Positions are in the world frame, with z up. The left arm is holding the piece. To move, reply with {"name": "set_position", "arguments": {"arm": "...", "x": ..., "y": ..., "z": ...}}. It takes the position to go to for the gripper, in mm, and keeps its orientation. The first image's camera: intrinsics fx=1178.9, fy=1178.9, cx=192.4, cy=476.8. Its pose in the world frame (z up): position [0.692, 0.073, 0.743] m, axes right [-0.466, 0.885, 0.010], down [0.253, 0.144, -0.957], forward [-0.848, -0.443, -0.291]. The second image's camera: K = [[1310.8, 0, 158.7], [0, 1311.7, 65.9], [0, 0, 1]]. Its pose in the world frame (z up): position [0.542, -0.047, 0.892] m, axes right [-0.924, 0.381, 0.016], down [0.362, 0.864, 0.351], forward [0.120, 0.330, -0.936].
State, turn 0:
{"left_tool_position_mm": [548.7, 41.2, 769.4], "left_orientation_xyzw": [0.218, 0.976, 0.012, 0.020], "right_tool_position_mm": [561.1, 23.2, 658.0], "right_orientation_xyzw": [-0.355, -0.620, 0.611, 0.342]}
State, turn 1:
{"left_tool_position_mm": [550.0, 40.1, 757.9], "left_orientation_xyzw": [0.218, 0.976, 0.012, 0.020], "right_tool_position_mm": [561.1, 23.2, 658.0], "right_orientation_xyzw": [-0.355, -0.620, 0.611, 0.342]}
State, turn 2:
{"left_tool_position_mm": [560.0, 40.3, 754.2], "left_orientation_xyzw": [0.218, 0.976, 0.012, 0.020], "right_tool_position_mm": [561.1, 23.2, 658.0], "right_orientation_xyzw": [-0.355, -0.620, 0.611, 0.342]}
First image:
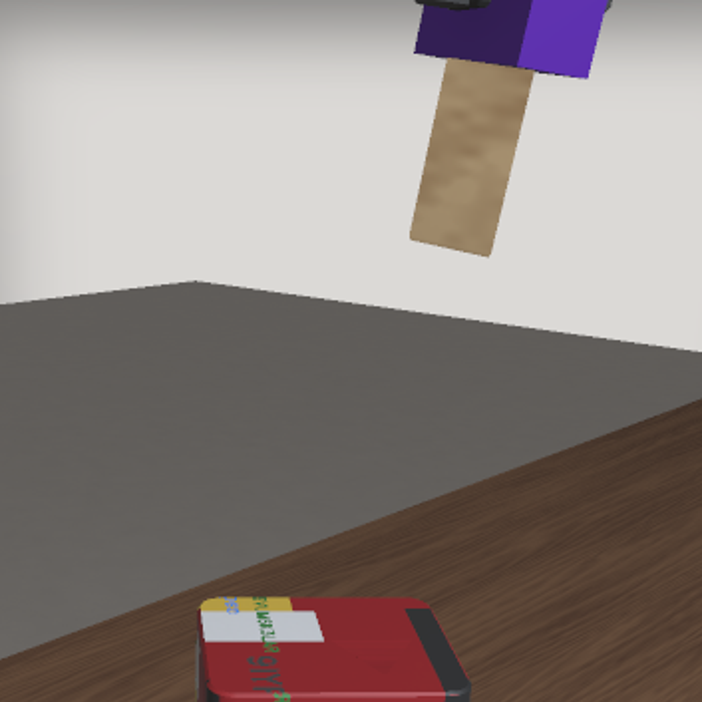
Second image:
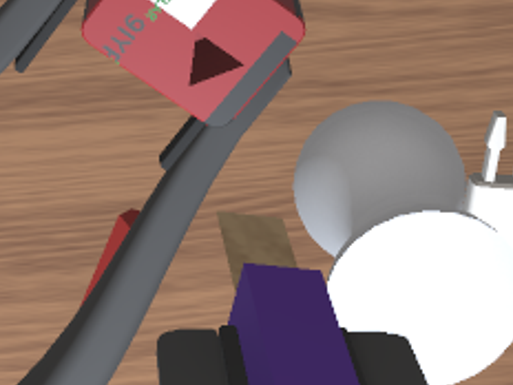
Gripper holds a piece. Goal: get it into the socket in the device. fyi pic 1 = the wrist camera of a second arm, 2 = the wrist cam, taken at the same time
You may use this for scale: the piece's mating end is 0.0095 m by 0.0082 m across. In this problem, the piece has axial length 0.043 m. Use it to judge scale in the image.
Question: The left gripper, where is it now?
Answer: [560.0, 40.3, 754.2]
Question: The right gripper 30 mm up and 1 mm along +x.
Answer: {"name": "set_position", "arguments": {"arm": "right", "x": 562.1, "y": 23.2, "z": 688.0}}
